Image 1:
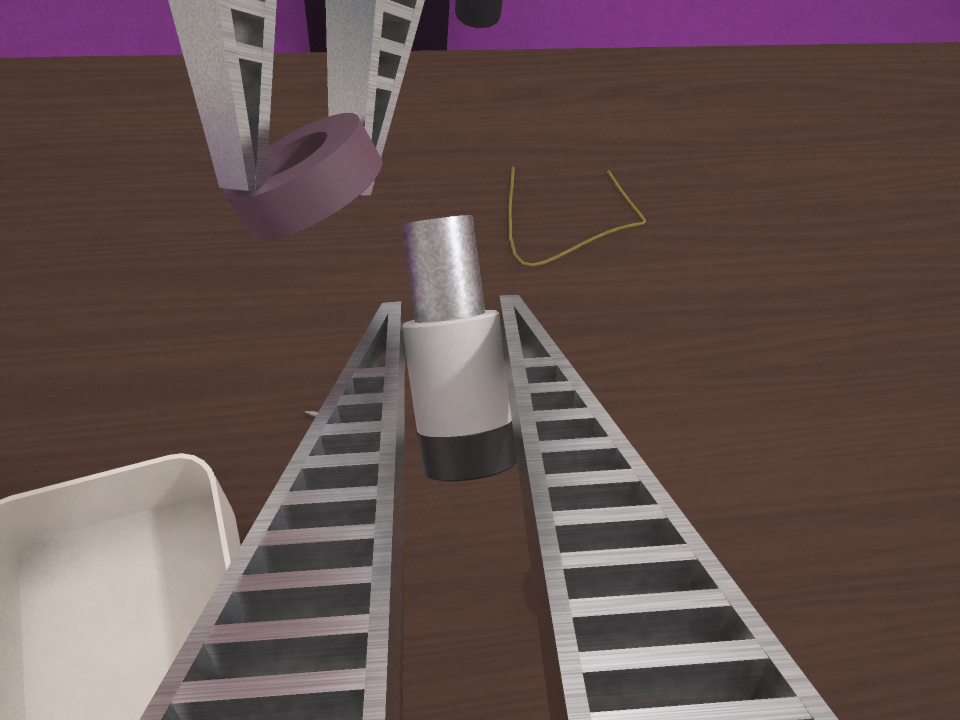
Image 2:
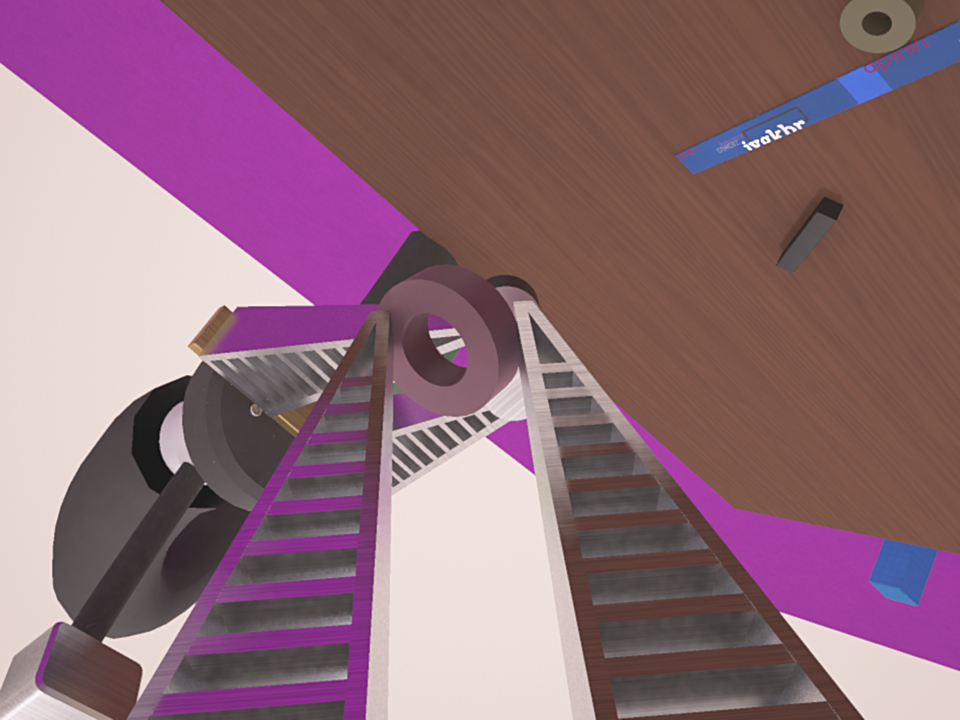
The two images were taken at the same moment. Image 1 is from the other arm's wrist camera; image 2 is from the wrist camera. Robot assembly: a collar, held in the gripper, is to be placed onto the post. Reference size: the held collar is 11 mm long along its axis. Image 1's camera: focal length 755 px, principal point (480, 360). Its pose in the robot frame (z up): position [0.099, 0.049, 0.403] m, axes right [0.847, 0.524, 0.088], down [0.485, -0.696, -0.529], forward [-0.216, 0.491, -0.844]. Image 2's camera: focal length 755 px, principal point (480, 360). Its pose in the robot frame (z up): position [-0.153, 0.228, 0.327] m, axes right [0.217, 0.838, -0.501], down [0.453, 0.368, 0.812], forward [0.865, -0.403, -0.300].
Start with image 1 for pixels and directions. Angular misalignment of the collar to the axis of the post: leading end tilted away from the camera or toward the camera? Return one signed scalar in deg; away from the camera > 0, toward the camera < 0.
26

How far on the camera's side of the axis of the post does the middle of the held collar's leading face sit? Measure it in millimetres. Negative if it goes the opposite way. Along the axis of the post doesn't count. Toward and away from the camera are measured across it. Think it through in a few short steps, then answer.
Image 1: leading end at (316, 195), post at (436, 220)
Image 2: leading end at (459, 332), post at (514, 394)
Let g be the gap along the axis, d the offset away from image 1's camera, and s the offset to the right in image 1
s ≈ -27.4 mm
In image 1 it looks 9.5 mm out along the axis: 1.0 g - 0.05 d = 9.5
In image 2 it looks -11.9 mm across the axis (right is positive): 0.81 d + 0.59 s = -11.9
Solving: g = 9.8 mm, d = 5.3 mm
Answer: -5.3

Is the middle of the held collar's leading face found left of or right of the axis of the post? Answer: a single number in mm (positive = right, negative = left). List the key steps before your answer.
Leading end at (316, 195), post at (436, 220)
Gap along the axis ≈ 9.7 mm
Pushed straight on, it lands at (323, 235)
Its miss has a component of 114.6 px left
Scale that way ≈ 4.19 px/mm
Offset = 114.6 / 4.19 = 27.4 mm
Answer: -27.4

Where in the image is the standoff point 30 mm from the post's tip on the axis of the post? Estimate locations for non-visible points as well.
(418, 90)

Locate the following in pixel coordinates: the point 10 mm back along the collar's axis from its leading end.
(293, 159)

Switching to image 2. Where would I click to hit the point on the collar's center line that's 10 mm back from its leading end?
(436, 348)

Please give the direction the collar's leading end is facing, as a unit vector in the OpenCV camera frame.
[0.52, -0.41, 0.75]

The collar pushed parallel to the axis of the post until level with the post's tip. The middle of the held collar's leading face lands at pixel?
(459, 316)
